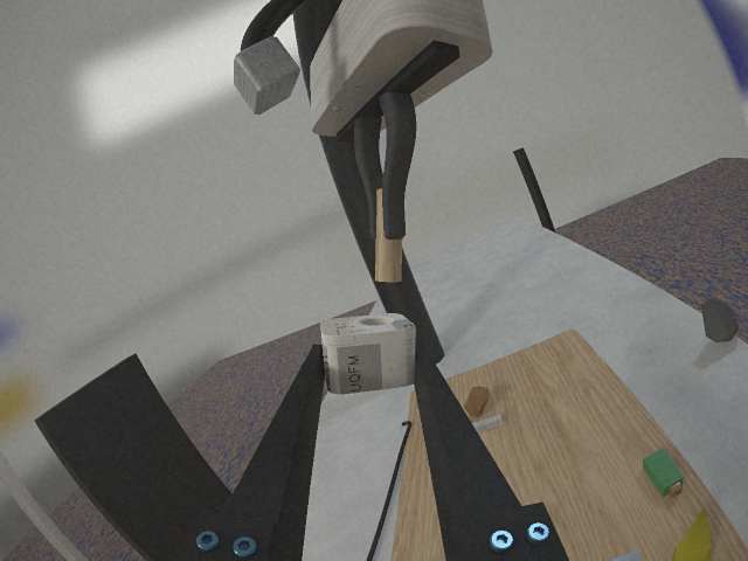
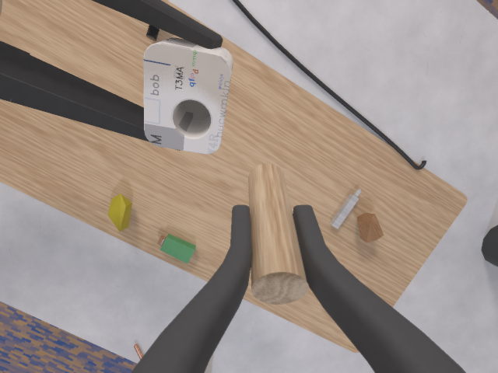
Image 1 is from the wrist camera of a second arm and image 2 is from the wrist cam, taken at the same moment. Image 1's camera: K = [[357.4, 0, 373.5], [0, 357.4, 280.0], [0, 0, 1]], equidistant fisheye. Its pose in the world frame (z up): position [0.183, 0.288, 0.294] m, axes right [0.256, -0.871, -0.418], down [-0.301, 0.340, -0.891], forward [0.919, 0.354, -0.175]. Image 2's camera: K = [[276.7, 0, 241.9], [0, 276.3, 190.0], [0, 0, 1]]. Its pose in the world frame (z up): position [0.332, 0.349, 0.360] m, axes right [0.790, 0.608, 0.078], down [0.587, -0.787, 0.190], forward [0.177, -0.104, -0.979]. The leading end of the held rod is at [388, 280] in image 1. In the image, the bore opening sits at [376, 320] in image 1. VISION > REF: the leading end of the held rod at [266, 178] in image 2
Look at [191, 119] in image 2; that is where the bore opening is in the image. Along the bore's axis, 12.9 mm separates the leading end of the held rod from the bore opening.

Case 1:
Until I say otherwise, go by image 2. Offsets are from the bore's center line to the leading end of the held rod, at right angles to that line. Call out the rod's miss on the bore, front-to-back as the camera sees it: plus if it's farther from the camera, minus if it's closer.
+14.9 mm
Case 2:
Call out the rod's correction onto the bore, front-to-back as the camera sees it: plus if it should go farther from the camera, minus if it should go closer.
-14.9 mm
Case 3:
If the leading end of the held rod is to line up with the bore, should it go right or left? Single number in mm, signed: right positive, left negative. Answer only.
-30.2
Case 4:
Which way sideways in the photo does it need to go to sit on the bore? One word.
left
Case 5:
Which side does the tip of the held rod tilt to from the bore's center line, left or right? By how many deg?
0 deg
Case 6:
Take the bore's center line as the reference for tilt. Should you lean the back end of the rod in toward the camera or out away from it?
toward
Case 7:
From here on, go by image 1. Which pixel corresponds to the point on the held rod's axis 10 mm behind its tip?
[388, 261]
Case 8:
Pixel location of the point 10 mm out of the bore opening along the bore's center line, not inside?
[375, 298]
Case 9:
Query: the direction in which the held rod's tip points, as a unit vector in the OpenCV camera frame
[-0.02, 0.99, 0.10]
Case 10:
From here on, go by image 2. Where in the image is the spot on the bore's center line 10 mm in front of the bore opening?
[187, 129]
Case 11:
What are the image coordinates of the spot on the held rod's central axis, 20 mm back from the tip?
[270, 214]
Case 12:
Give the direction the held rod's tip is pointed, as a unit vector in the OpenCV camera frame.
[0.00, -0.60, 0.80]
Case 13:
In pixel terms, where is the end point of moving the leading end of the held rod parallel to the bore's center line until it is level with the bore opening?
[264, 163]
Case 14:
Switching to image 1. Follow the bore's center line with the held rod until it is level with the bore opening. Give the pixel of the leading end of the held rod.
[389, 305]
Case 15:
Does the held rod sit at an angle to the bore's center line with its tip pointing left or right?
Left
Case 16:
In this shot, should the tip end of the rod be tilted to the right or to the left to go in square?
It should be tilted to the right.
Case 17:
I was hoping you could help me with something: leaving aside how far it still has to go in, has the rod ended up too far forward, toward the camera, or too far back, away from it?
back
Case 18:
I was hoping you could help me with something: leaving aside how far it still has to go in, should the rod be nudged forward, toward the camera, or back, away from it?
forward
